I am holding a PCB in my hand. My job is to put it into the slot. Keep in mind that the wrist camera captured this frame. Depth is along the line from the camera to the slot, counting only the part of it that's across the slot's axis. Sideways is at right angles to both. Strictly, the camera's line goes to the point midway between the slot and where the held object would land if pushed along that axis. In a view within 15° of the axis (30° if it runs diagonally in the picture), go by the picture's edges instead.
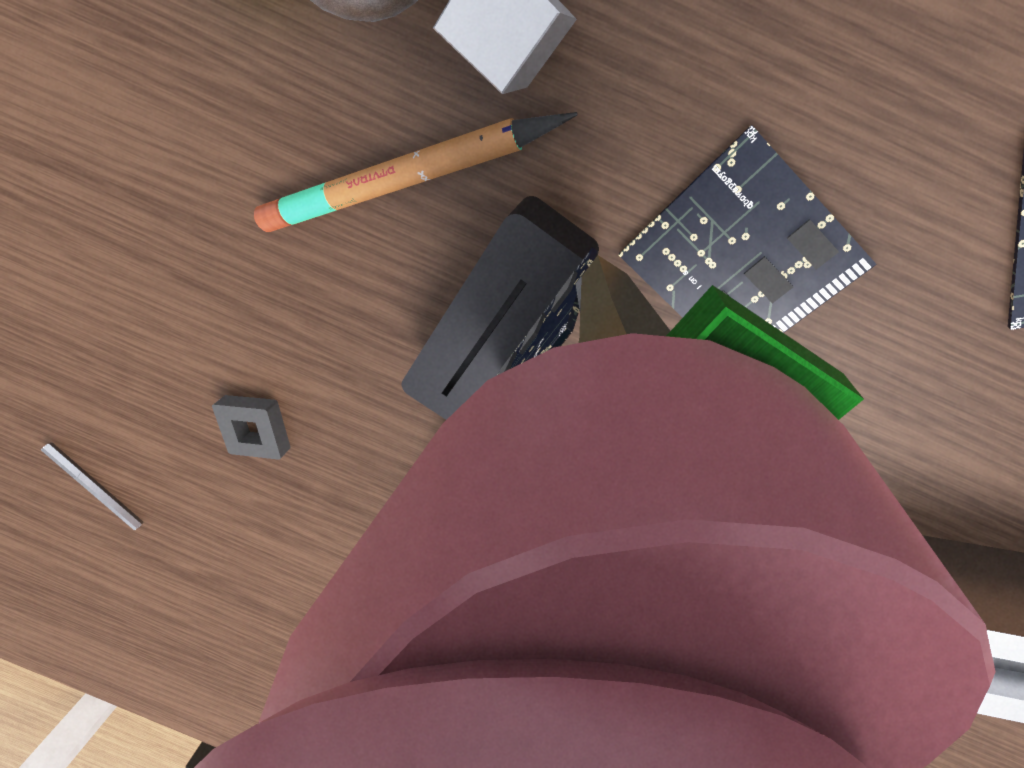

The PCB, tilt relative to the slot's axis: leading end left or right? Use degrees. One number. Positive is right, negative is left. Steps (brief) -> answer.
Leading end at (544, 315)
20 mm back along its center line: (531, 346)
If it were straight, that would be at (531, 346)
The difference has a component of 0.1 px right
At about 4.04 px/mm, that's 0.1 / 4.04 = 0.0 mm
Its tail end leans asin(0.0 / 20) = 0° that way
Final answer: 0
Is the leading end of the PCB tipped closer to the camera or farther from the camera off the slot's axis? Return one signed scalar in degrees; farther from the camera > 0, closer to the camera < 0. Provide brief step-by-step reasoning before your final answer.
Leading end at (544, 315)
20 mm back along its center line: (531, 346)
If it were straight, that would be at (531, 346)
The difference has a component of 0.6 px closer to the camera
At about 3.56 px/mm, that's 0.6 / 3.56 = 0.2 mm
Its tail end leans asin(0.2 / 20) = 1° that way, so its leading end points farther from the camera
Final answer: 1
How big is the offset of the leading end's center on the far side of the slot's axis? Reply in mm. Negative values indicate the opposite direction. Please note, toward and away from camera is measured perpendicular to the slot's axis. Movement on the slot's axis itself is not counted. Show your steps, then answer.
Leading end at (544, 315), slot at (481, 342)
Gap along the axis ≈ 0.3 mm
Pushed straight in, it lands at (545, 314)
Its miss has a component of 54.7 px closer to the camera
Scale that way ≈ 3.12 px/mm
Offset = 54.7 / 3.12 = 17.5 mm
Final answer: -17.5
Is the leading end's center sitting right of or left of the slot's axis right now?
right
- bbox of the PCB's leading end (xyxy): [500, 248, 596, 372]
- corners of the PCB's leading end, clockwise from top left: (591, 248), (596, 251), (504, 372), (500, 369)
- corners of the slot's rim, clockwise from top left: (520, 279), (527, 283), (446, 396), (441, 393)
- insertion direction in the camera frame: [0.19, -0.50, 0.85]
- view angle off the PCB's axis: 25°
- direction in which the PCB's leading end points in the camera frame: [0.19, -0.49, 0.85]
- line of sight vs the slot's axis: 30°
